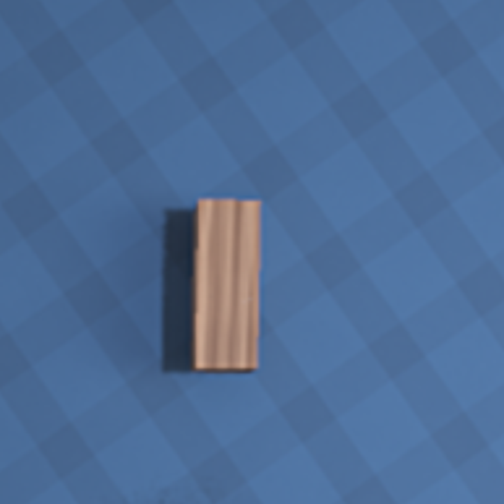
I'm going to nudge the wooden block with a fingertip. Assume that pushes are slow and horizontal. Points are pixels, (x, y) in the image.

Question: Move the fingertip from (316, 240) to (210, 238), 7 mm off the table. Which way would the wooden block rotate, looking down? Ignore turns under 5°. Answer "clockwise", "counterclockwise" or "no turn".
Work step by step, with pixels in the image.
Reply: In the image, it goes mostly left.
The center of mass is at (224, 288).
The push's line passes above the center of mass.
Pushing left, above the center of mass, turns it counterclockwise.
Answer: counterclockwise
